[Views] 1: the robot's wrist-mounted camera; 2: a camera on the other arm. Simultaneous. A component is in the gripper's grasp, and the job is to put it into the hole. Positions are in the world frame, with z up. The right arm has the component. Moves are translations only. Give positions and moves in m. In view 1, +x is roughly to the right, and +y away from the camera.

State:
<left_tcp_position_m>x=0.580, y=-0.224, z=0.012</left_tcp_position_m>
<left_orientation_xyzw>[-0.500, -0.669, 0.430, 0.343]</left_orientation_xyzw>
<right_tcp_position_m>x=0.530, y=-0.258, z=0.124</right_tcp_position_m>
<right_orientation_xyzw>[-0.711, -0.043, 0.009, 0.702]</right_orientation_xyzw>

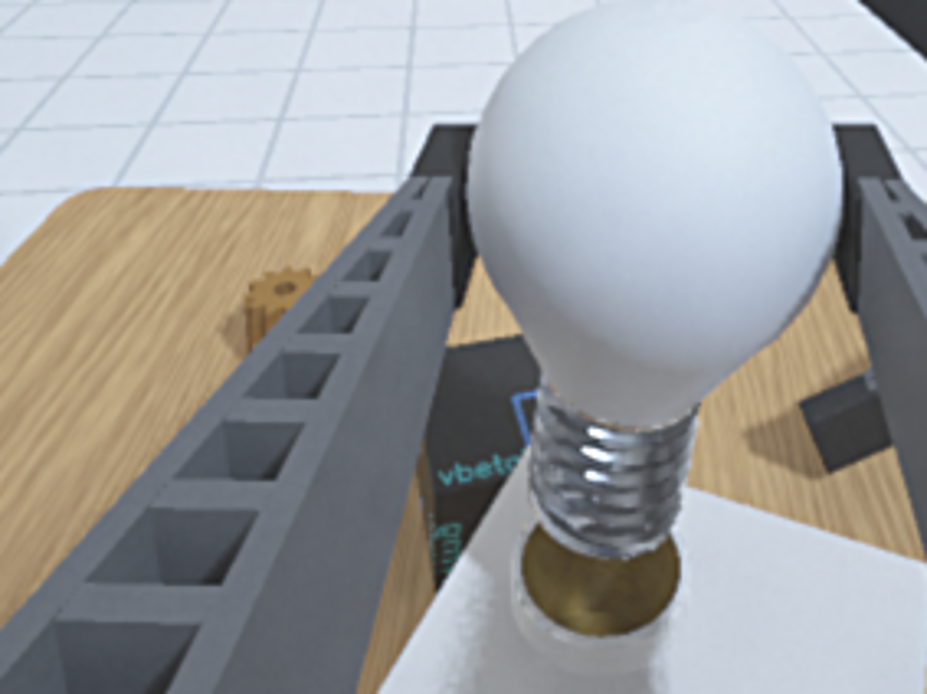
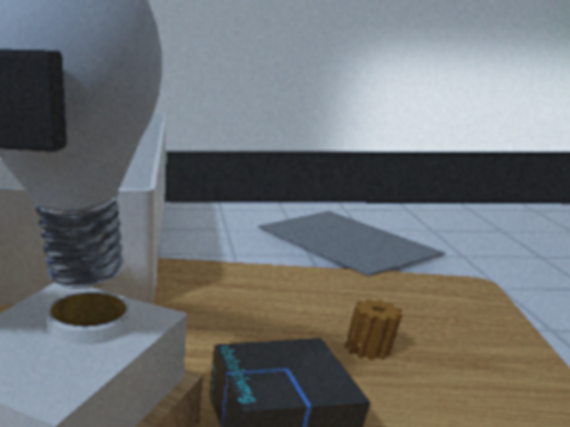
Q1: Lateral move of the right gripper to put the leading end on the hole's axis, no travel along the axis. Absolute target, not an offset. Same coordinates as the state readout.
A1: x=0.530, y=-0.258, z=0.124

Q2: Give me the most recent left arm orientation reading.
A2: [-0.500, -0.669, 0.430, 0.343]
